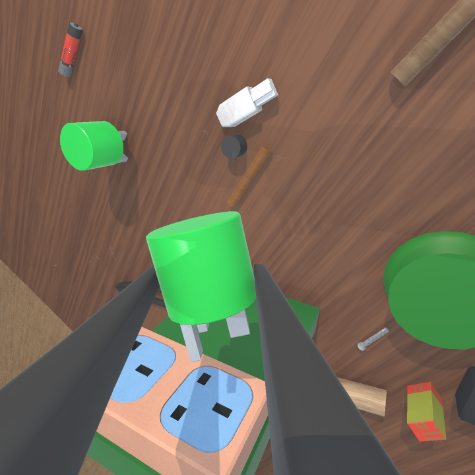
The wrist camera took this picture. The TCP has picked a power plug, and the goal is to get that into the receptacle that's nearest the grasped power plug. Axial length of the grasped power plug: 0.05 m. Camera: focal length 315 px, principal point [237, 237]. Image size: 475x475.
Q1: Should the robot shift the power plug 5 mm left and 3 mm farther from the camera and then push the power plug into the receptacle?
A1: No. Tilt the power plug's rear end 15 degrees right and 13 degrees closer to the camera, pivoting on its tip. Twist it 27 degrees clockwise, as seen from its rear end. Then make that move, and slide it straight in.
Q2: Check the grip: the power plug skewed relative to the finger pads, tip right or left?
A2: right
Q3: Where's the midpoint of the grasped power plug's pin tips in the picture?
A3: [223, 337]
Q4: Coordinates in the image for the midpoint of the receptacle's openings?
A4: [208, 403]
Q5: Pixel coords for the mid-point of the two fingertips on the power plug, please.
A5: [209, 269]
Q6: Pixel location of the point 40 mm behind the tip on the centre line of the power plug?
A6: [199, 247]
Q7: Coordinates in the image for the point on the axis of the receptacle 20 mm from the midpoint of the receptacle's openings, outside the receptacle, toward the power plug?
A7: [209, 372]
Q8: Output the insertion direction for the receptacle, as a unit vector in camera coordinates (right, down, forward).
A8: [-0.06, 0.91, 0.41]
